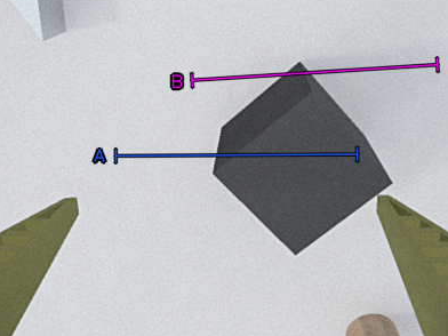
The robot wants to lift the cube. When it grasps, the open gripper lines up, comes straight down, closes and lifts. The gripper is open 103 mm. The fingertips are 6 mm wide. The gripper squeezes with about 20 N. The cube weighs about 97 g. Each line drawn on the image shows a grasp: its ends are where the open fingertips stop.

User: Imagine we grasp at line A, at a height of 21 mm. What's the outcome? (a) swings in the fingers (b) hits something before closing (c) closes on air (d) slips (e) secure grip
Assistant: b
